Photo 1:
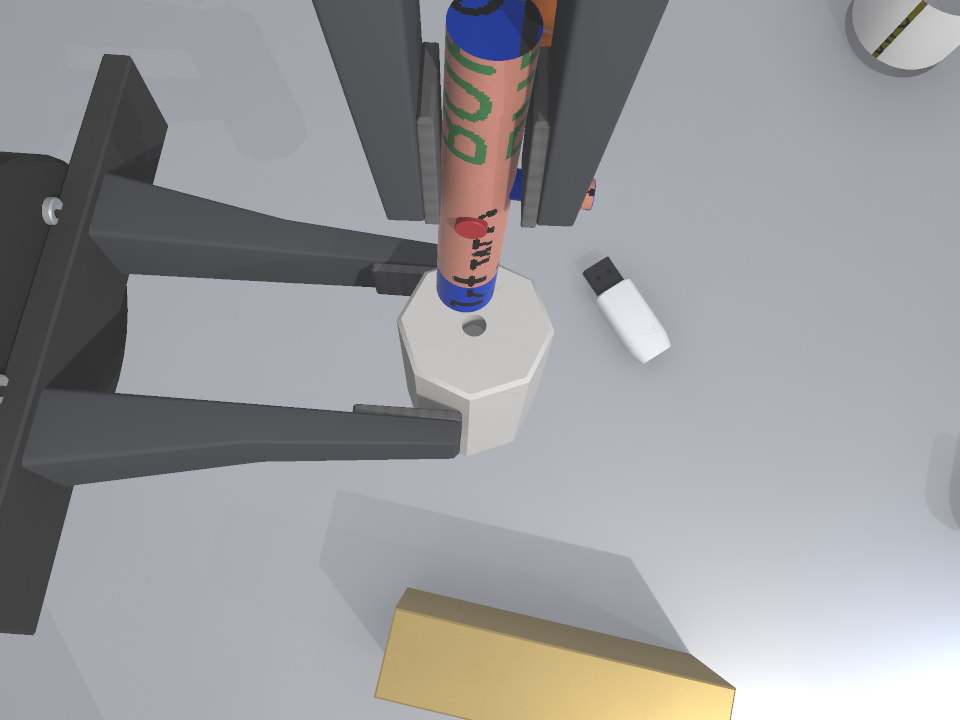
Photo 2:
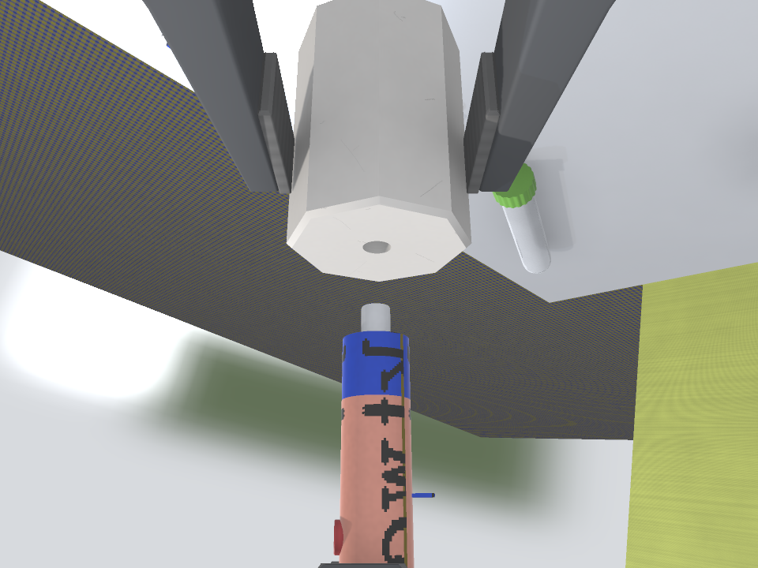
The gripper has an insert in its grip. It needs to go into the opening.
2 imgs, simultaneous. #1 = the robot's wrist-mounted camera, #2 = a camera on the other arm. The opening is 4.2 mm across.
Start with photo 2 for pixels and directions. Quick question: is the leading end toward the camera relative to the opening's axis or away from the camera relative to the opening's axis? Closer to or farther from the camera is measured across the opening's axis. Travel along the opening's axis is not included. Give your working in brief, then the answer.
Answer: Photo 2: leading end at (375, 307), opening at (376, 247)
Photo 1: leading end at (463, 299), opening at (474, 325)
Let g be the gap along the axis, d the offset away from photo 2's camera, and s the offset to the right in photo 2
s ≈ -0.1 mm
In photo 2 it looks 8.2 mm out along the axis: 0.9 g + 0.44 d = 8.2
In photo 1 it looks -1.9 mm across the axis (right is positive): 1.0 d + 0.02 s = -1.9
Solving: g = 10.0 mm, d = -1.9 mm
So: Toward

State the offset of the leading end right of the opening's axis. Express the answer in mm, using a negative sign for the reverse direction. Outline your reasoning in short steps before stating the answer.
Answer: Leading end at (375, 307), opening at (376, 247)
Gap along the axis ≈ 10.0 mm
Pushed straight in, it lands at (375, 241)
Its miss has a component of 1.0 px left
Scale that way ≈ 6.97 px/mm
Offset = 1.0 / 6.97 = 0.1 mm
So: -0.1

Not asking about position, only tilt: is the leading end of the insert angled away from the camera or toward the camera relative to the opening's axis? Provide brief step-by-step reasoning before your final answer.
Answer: If it were straight, the insert would be seen about 70° from end-on
It's seen about 72° from end-on
Its tail end leans 72 - 70 = 2° away from the camera, so its leading end points toward the camera
So: Toward

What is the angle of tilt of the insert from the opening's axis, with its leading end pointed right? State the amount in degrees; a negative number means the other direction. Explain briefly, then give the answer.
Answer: Leading end at (375, 307)
30 mm back along its center line: (376, 547)
If it were straight, that would be at (375, 547)
The difference has a component of 1.3 px right
At about 8.46 px/mm, that's 1.3 / 8.46 = 0.2 mm
Its tail end leans asin(0.2 / 30) = 0° that way
So: 0
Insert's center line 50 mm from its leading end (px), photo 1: (489, 73)
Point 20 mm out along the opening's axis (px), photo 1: (477, 269)
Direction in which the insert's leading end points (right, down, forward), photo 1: [-0.07, 0.37, 0.93]
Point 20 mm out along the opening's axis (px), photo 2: (376, 383)
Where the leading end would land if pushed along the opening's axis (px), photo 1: (463, 325)
